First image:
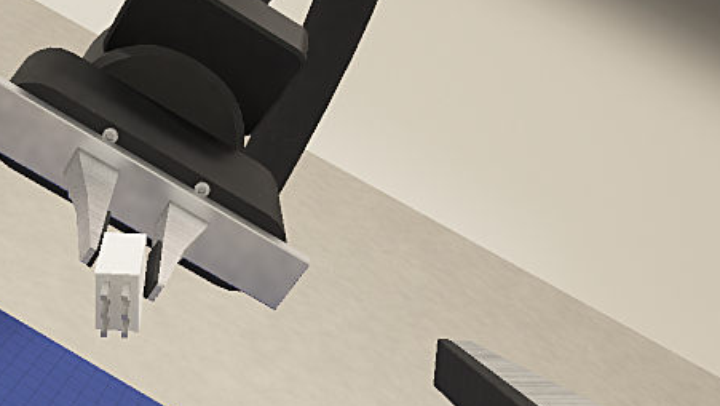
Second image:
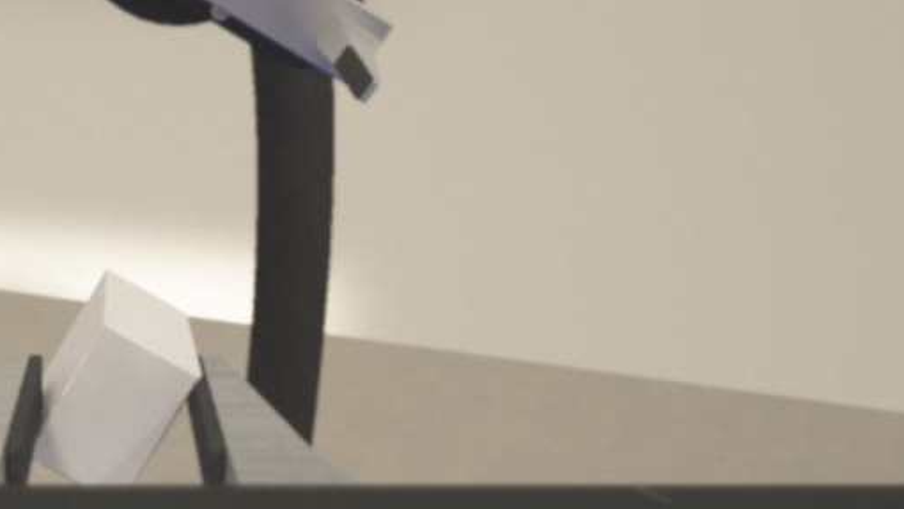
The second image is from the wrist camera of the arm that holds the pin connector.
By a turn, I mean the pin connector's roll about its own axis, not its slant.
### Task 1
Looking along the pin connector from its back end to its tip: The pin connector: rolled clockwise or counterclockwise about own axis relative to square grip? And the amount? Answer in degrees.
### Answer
clockwise, 30 degrees
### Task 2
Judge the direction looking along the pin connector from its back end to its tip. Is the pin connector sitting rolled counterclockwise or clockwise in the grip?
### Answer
clockwise
